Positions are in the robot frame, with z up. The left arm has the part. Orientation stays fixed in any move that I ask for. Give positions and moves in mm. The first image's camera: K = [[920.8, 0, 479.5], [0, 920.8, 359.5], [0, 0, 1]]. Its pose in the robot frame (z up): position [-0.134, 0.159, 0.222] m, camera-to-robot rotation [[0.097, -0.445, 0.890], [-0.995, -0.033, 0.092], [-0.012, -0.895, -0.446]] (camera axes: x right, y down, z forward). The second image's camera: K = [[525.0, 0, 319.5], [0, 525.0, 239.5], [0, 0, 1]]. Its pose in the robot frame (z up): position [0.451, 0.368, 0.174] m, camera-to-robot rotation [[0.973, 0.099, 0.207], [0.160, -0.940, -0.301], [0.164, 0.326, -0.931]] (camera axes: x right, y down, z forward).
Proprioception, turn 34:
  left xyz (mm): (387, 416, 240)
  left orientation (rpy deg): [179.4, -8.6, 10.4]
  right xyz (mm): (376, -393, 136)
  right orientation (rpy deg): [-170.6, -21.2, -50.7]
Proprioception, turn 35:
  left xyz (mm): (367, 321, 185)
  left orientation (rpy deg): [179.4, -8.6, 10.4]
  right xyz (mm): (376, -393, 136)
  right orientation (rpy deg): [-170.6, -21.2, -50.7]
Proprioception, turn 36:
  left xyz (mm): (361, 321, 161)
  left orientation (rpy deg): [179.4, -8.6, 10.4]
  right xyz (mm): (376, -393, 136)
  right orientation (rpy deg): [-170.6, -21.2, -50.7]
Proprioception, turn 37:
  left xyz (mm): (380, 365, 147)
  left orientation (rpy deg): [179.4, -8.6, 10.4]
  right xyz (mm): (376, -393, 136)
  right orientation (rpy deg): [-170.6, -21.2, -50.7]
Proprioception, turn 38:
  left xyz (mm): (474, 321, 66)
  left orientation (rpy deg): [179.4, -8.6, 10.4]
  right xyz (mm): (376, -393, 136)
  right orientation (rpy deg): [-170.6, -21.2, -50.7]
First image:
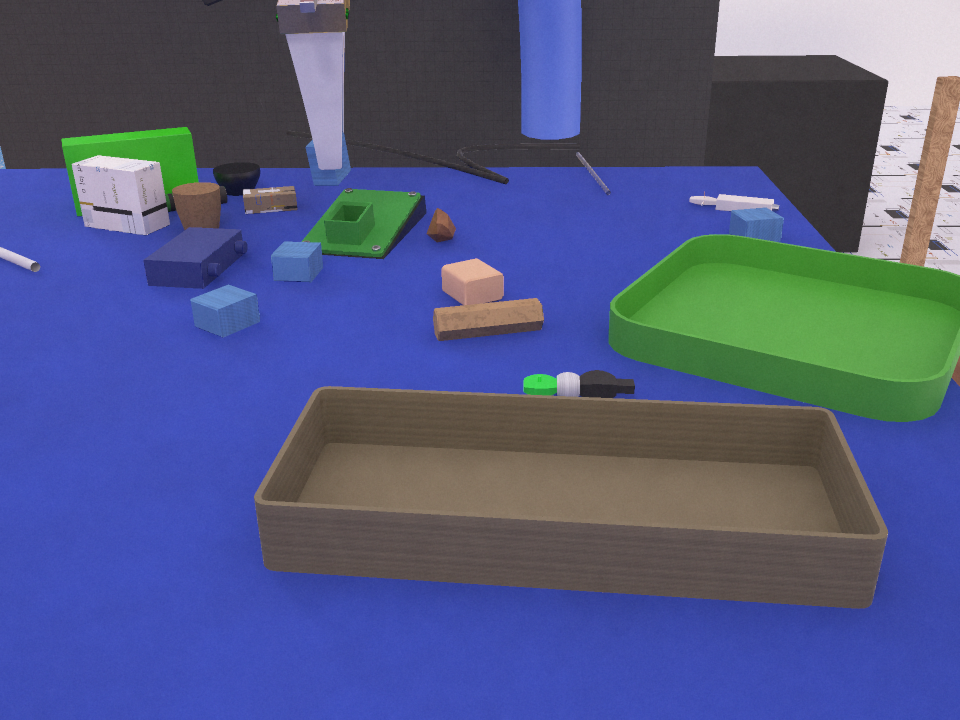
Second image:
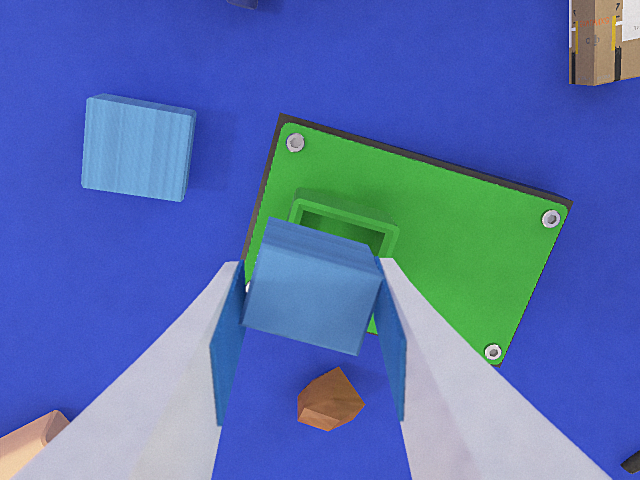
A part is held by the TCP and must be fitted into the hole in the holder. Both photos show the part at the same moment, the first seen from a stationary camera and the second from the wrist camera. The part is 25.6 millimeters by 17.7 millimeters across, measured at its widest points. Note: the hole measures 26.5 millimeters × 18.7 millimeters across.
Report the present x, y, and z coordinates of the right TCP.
(376, -393, 136)
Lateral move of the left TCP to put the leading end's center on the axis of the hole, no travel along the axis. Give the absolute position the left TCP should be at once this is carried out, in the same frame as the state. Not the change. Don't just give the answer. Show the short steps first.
Now at (474, 321, 66)
Move by (10, -5, 1)
x: 474 + 10 = 484
y: 321 - 5 = 316
z: 66 + 1 = 67
=> (484, 316, 67)
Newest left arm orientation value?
[179.4, -8.6, 10.4]
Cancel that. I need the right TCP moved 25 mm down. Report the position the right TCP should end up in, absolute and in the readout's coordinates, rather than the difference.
(376, -393, 111)
